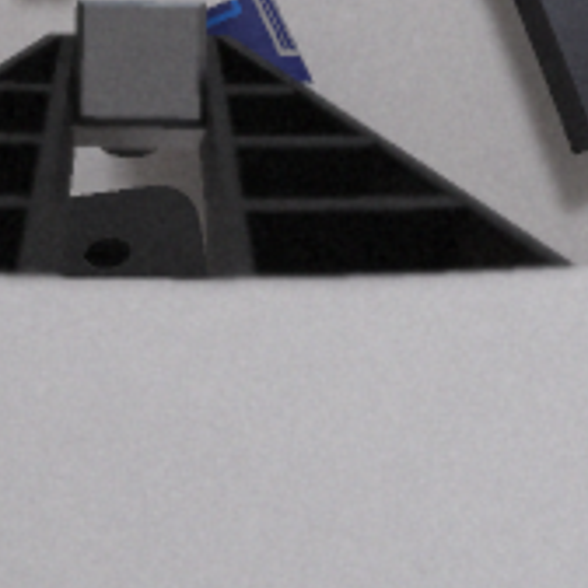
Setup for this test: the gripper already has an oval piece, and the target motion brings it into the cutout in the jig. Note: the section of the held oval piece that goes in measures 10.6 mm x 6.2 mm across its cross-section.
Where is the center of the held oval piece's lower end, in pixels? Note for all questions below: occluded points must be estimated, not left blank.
[128, 139]
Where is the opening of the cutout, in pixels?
[107, 253]
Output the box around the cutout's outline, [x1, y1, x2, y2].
[84, 239, 130, 267]
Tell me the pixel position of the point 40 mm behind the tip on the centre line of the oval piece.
[139, 73]
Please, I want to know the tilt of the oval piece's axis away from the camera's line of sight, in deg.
11°
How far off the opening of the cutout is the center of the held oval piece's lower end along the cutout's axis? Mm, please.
Hard to tell from nearly end-on: about 78 to 104 mm. A side view would settle it.
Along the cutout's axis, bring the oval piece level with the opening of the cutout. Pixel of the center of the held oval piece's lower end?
[126, 243]
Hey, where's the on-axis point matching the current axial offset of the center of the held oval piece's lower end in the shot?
[100, 154]
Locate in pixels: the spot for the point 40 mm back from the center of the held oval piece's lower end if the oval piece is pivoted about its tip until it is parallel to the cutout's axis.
[131, 42]
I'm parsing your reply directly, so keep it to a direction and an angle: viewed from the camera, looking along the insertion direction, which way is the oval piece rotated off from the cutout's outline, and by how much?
clockwise 9°
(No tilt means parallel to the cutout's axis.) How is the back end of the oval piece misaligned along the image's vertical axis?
Tilted down
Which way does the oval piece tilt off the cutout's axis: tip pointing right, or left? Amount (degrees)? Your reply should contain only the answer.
Left, 1°
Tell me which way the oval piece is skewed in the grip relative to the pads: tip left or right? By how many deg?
Left, 2°
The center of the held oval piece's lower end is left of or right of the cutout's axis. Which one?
Right
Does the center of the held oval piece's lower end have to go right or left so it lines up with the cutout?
Left
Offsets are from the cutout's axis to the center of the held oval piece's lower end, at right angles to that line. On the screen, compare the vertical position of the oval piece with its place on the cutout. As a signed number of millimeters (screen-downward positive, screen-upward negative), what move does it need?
+2.4 mm
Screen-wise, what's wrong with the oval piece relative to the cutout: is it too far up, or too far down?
It's too far up on the screen.
